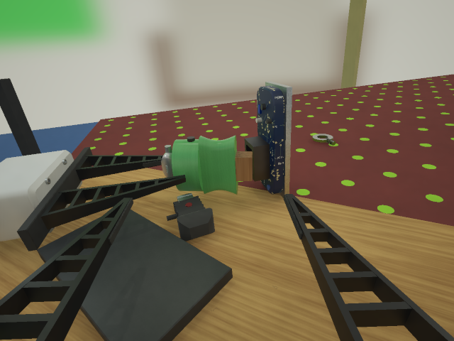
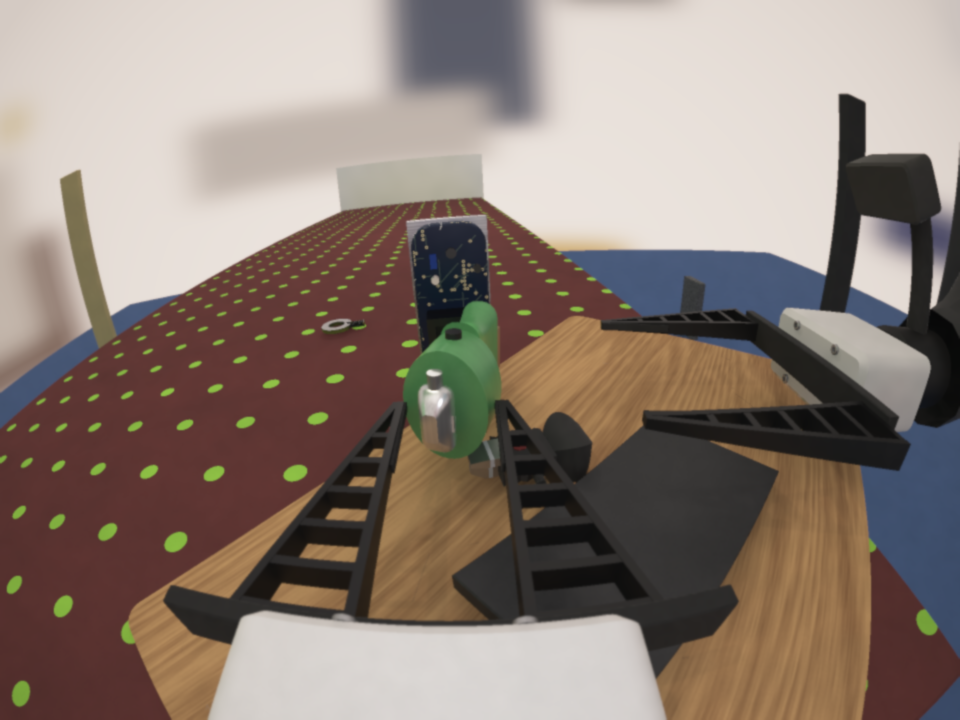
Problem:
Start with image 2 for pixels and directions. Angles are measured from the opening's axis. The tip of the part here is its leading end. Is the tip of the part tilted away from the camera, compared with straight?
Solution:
Yes
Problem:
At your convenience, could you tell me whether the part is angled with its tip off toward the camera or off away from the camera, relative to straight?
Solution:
Away
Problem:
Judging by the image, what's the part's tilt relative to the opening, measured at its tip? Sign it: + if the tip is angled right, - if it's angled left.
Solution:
21°
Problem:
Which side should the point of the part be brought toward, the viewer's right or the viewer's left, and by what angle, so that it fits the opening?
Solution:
The viewer's left, 21°
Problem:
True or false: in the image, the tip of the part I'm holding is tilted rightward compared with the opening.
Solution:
True
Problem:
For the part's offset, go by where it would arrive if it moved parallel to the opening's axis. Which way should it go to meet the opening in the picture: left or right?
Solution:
Left
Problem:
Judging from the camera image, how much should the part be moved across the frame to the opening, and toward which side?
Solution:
17 mm toward the left
